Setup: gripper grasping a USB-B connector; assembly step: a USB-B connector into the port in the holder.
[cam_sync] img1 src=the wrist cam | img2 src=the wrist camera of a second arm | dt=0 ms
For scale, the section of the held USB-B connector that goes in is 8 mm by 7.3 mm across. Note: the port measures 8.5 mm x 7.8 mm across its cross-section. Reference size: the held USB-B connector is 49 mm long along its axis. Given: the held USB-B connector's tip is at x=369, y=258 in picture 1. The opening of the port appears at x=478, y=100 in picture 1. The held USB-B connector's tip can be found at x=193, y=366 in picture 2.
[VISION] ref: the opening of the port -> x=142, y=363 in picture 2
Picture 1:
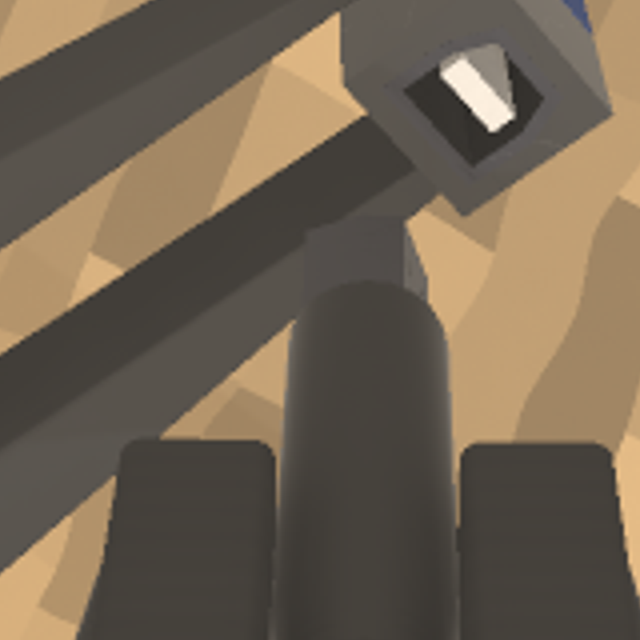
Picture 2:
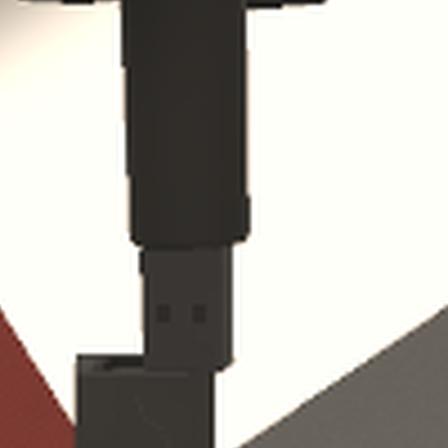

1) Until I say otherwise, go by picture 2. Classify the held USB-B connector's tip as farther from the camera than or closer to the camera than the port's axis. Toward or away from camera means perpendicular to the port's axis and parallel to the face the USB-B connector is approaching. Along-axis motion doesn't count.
Closer

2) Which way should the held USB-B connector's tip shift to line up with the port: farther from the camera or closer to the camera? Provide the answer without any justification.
Farther

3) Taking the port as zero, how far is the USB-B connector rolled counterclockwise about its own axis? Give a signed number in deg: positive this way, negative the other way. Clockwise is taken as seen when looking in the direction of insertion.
-19

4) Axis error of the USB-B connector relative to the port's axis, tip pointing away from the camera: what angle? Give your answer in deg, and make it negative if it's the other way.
+1

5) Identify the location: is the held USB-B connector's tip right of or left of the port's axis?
Right

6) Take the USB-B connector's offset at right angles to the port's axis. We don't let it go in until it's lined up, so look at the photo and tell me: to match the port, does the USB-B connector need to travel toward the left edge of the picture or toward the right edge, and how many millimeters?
Toward the left edge, 5.3 mm

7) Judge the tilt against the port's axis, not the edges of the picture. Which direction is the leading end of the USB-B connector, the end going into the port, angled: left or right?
right

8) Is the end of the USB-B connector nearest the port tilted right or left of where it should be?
right

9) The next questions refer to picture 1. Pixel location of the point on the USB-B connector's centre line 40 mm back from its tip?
x=365, y=600

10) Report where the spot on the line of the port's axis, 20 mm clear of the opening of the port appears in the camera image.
x=499, y=240

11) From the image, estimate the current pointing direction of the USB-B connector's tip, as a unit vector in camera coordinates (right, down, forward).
[-0.02, -0.47, 0.88]

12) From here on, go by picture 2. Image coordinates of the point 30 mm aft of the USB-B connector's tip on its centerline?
x=184, y=47

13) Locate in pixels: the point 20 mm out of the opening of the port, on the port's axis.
x=141, y=175

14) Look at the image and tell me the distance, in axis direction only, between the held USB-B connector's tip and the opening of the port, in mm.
1.8 mm

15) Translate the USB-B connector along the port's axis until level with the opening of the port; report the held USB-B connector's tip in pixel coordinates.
x=193, y=384

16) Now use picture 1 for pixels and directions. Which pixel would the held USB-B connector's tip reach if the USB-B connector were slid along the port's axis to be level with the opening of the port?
x=369, y=246

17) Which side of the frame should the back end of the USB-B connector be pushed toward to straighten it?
Right

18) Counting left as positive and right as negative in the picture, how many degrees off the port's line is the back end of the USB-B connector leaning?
2°
